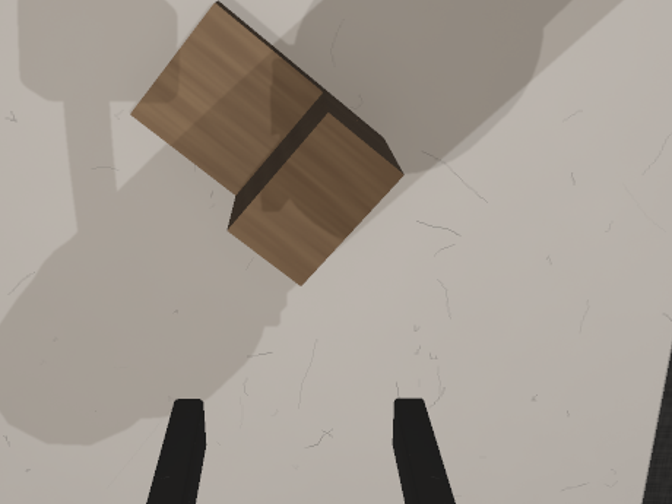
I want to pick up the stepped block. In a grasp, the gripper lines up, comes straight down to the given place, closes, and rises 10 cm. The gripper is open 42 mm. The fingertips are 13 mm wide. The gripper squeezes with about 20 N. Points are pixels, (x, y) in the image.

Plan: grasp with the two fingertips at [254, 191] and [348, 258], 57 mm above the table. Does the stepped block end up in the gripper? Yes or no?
No
